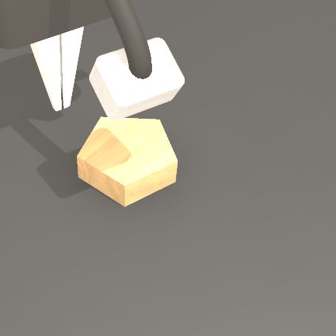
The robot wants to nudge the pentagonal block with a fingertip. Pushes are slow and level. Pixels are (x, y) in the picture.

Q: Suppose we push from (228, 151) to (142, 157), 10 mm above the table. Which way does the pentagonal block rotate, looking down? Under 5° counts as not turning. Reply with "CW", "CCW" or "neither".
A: neither

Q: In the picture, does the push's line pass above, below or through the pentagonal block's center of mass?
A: Through it

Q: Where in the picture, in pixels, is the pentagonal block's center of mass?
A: (127, 157)
